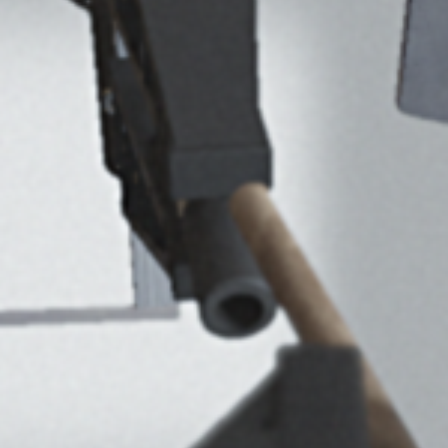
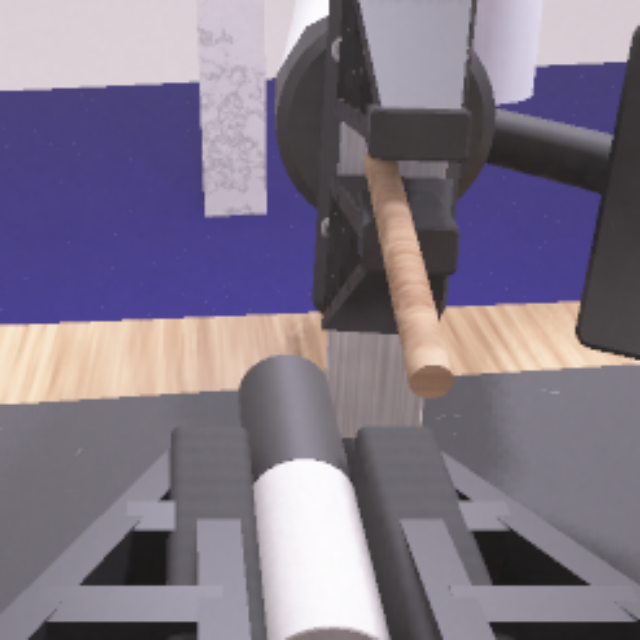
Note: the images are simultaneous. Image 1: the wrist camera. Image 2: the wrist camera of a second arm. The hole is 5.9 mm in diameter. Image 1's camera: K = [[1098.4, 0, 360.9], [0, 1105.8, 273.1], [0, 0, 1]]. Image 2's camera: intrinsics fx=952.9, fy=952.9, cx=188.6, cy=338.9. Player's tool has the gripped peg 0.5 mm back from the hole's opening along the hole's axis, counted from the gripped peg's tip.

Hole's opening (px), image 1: (239, 312)
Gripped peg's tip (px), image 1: (249, 203)
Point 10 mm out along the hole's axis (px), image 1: (252, 375)
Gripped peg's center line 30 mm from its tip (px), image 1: (354, 392)
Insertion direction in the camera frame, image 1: [-0.23, -0.63, 0.74]
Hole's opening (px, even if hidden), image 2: (283, 391)
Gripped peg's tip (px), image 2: (431, 381)
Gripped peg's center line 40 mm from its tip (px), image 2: (387, 194)
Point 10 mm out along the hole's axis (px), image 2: (275, 344)
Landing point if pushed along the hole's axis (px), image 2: (432, 384)
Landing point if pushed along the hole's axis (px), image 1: (249, 200)
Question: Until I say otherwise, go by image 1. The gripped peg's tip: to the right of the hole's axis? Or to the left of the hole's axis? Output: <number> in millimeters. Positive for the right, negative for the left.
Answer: +3.8
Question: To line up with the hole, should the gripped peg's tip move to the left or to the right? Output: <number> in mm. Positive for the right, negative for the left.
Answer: -3.8
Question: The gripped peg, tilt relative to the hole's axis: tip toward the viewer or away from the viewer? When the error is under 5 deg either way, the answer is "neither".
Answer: neither
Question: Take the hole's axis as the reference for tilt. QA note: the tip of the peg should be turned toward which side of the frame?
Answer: Right
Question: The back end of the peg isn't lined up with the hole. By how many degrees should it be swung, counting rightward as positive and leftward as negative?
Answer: -9°
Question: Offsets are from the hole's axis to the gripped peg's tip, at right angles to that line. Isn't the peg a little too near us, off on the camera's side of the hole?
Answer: Yes
